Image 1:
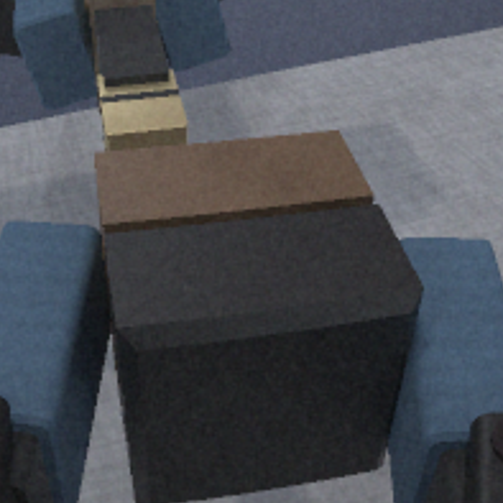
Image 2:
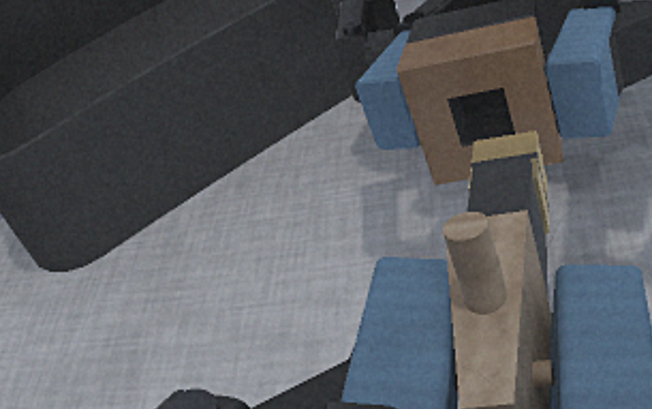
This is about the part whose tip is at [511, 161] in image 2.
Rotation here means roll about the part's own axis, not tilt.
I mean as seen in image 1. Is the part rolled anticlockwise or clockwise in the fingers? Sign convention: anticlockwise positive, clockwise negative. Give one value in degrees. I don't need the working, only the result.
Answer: -13
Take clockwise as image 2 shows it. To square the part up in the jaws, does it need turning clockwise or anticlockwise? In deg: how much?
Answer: clockwise, 13 degrees
